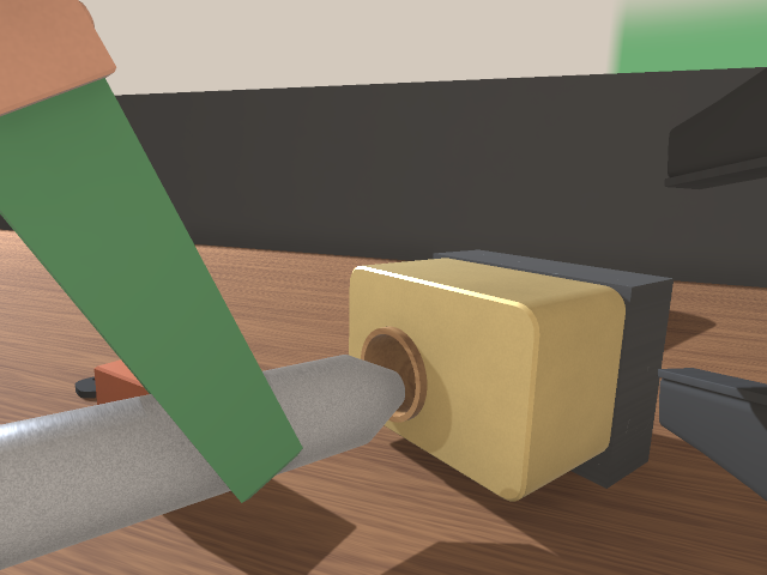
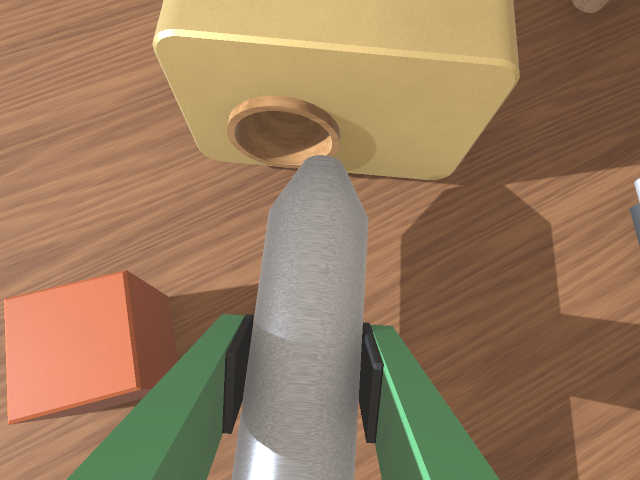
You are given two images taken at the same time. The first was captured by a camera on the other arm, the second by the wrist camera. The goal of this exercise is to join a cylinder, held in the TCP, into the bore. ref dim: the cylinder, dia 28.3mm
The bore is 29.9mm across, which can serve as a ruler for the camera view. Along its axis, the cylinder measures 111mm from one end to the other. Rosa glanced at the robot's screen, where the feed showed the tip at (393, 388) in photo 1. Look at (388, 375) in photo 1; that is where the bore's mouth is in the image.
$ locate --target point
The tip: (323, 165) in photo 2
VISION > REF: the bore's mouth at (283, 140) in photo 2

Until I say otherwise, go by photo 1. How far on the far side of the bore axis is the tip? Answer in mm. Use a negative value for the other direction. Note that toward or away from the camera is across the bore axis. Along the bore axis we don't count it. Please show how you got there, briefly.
Photo 1: tip at (393, 388), bore at (388, 375)
Photo 2: tip at (323, 165), bore at (283, 140)
Let g be the gap along the axis, d the offset away from photo 1's camera, and s the offset downward in photo 1
s ≈ 4.8 mm
In photo 1 it looks -0.7 mm out along the axis: 0.81 g + 0.59 d - 0.01 s = -0.7
In photo 2 it looks 12.7 mm across the axis (right is positive): -0.83 d + 0.56 s = 12.7
Solving: g = 8.0 mm, d = -12.1 mm
Final answer: -12.1

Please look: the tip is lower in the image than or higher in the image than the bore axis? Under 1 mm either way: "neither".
Lower
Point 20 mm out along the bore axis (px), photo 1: (341, 387)
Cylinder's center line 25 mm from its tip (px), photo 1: (328, 405)
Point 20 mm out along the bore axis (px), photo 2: (276, 200)
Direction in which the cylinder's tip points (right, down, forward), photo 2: [0.09, -0.94, 0.33]
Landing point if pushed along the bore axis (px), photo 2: (325, 142)
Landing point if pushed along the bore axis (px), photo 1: (411, 382)
